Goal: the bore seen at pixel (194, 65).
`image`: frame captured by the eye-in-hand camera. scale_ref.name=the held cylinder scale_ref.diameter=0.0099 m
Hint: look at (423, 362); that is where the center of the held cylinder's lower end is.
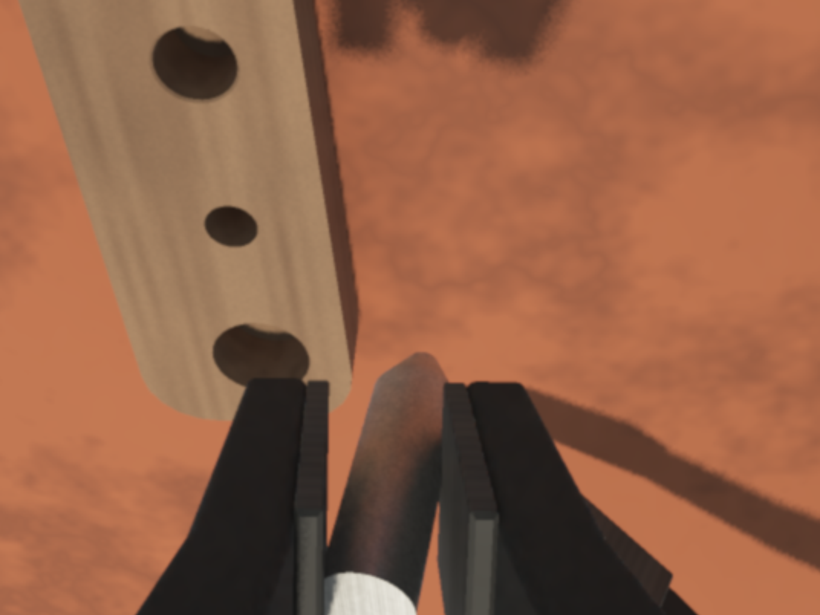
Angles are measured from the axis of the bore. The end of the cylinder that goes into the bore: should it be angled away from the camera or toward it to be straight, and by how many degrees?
Toward the camera, 2°
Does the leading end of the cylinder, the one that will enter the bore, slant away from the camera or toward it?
away
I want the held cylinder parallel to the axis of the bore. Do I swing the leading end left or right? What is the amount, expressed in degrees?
8° left
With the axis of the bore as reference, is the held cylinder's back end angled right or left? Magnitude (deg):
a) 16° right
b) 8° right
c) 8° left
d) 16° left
c
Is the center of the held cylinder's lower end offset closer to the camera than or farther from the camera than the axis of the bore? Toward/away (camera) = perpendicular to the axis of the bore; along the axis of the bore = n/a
farther
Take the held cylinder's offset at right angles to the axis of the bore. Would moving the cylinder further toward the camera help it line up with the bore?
Yes
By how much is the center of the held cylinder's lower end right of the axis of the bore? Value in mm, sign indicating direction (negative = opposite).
38
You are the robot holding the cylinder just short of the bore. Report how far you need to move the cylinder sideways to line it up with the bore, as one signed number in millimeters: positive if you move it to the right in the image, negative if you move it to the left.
-38 mm
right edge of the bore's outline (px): (236, 74)
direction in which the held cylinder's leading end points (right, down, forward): [0.22, -0.54, 0.81]
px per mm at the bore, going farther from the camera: 5.7
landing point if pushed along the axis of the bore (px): (434, 155)
